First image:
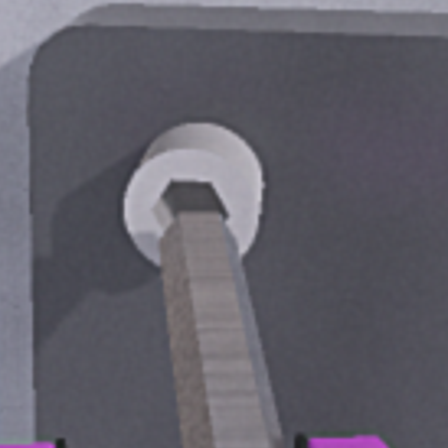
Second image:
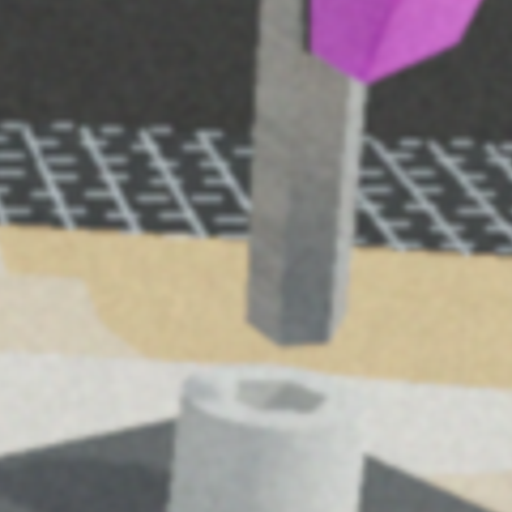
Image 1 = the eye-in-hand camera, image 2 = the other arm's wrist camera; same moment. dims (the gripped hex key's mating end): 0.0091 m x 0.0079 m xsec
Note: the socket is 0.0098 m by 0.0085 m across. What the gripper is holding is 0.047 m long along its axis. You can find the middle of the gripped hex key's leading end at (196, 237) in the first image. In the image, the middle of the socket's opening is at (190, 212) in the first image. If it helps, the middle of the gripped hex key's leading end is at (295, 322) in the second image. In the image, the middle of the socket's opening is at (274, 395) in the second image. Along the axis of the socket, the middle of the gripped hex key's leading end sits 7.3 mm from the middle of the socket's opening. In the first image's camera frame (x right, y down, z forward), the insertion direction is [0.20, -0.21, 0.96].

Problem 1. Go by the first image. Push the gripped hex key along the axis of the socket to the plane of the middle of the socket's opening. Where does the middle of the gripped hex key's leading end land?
(203, 214)

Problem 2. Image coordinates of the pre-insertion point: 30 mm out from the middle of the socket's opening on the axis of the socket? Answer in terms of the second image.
(311, 66)

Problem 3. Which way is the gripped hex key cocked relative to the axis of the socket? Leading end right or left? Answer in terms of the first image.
Left

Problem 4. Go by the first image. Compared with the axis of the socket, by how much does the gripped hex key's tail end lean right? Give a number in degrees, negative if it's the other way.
16

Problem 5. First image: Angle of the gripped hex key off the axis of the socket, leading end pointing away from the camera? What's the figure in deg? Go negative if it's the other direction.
-13

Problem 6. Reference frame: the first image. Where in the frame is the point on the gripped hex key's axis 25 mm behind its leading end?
(225, 403)

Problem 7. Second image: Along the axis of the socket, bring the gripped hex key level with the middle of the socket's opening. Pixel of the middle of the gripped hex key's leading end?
(286, 401)

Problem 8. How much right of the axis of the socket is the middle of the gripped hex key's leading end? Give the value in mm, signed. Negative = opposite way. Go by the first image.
1.5

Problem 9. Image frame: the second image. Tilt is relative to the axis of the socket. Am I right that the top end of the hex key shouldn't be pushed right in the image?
No

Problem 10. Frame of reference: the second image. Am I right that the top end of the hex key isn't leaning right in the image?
Yes
